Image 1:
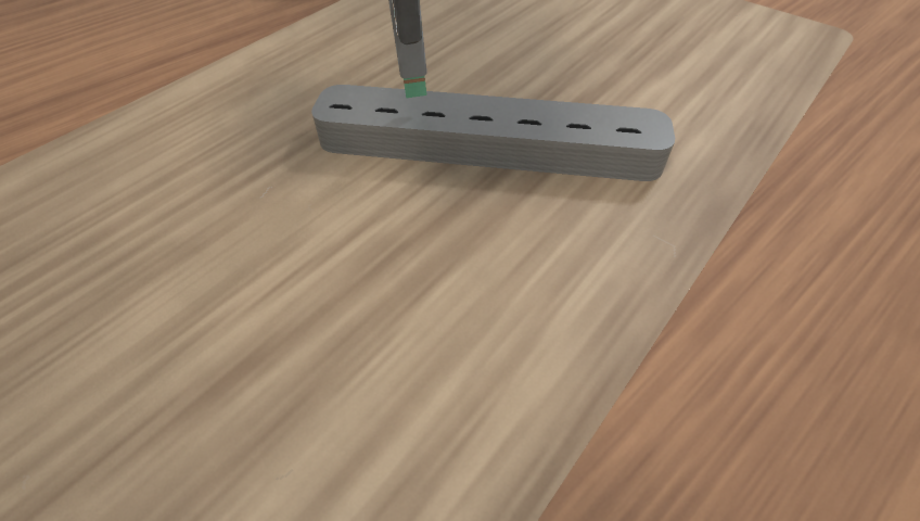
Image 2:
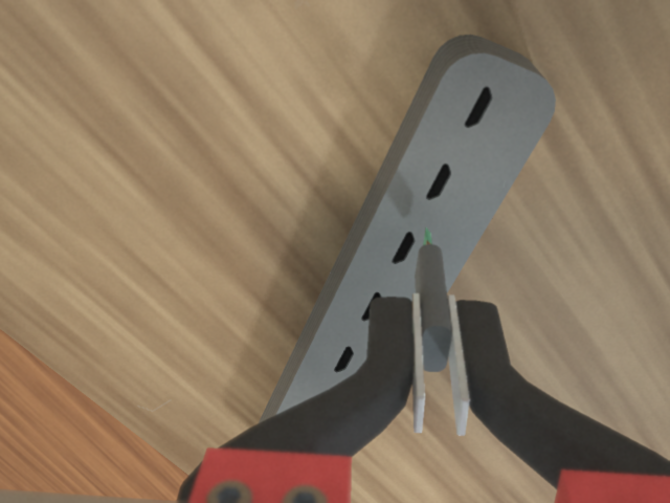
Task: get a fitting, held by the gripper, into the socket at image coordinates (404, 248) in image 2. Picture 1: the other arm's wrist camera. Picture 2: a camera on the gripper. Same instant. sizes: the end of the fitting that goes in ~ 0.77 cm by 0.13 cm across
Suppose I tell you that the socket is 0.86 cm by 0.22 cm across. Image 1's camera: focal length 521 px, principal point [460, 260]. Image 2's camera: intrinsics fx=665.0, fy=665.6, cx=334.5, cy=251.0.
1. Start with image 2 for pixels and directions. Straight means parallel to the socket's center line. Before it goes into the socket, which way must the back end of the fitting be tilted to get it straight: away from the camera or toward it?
The back end must be tilted 4° away from the camera.
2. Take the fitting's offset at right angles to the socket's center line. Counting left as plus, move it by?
5 mm
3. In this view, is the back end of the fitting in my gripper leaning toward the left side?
Yes
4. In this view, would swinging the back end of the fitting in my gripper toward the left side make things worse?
Yes
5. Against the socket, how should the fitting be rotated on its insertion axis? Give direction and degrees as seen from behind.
Clockwise 18°
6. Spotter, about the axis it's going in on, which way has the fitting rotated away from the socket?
Counterclockwise
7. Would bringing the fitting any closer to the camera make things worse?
Yes
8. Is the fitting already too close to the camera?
Yes
